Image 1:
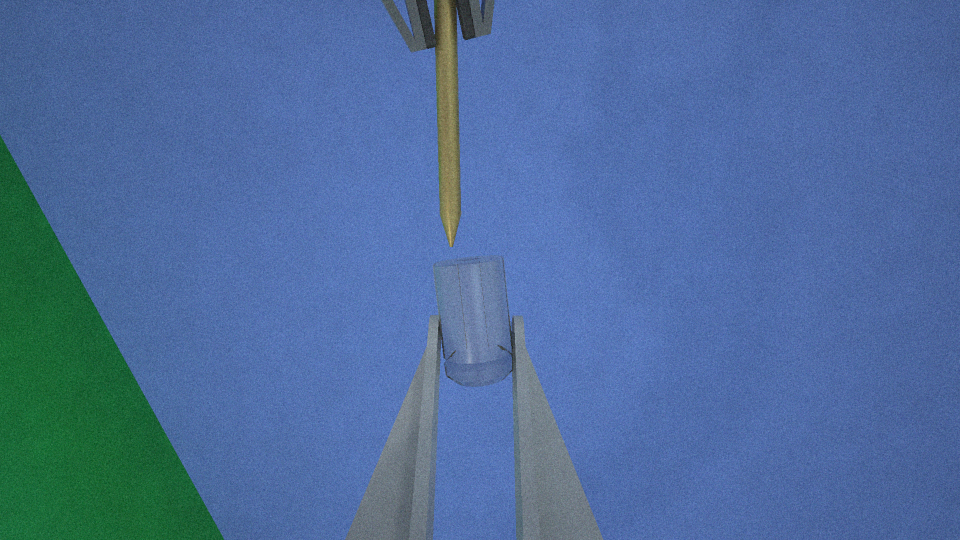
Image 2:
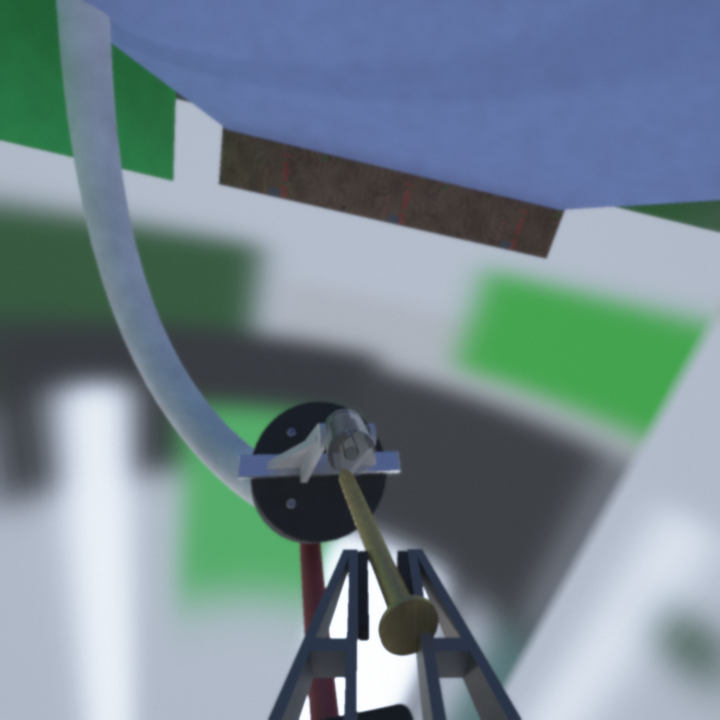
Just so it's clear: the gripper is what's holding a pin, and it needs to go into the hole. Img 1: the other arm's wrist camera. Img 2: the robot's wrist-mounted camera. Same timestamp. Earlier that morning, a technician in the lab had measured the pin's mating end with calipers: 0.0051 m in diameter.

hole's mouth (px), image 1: (467, 259)
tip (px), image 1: (451, 246)
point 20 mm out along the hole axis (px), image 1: (459, 178)
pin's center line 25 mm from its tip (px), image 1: (448, 139)
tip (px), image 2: (342, 468)
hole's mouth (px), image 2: (351, 453)
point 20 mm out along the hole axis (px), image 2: (359, 478)
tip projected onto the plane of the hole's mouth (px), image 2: (341, 464)
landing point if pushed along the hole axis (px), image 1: (453, 262)
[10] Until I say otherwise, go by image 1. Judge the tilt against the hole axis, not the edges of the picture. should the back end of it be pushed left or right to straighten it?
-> left
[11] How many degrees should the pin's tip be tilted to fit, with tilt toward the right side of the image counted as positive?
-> 5.1°
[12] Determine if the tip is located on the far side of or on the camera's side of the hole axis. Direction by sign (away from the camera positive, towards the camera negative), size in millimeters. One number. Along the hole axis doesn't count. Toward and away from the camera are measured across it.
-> -4
